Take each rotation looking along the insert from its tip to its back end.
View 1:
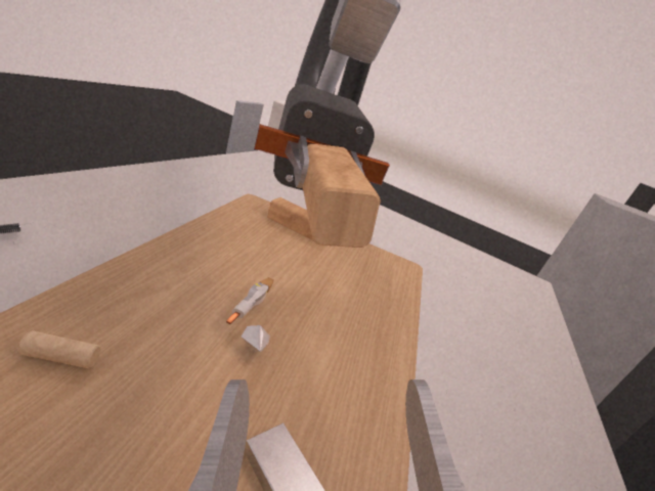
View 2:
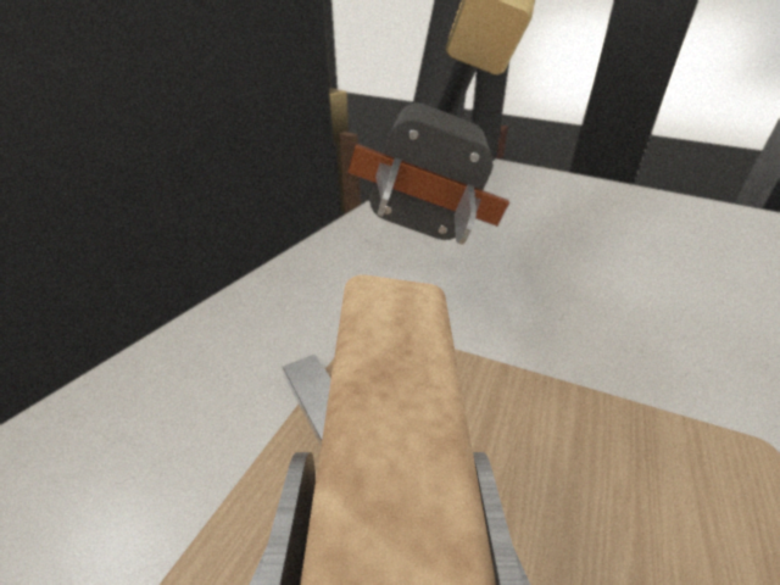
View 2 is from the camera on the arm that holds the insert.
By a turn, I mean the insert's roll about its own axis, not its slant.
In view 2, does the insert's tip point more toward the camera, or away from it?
away
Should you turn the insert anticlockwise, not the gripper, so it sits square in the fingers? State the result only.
no
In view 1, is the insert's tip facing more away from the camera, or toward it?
toward
